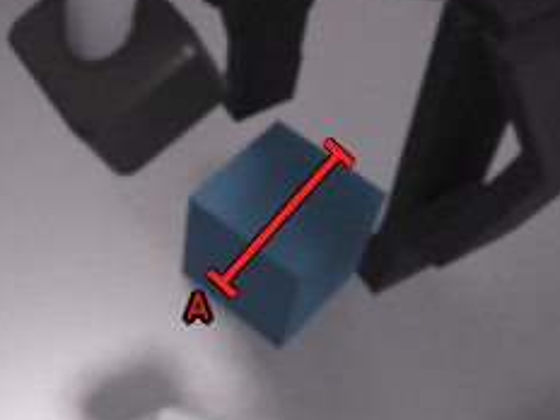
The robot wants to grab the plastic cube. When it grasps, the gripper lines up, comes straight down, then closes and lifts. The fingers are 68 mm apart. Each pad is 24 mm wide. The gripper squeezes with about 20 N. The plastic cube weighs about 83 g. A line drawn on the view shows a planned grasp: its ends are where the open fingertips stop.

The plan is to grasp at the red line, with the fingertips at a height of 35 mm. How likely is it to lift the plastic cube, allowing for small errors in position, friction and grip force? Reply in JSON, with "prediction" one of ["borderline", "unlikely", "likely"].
{"prediction": "likely"}
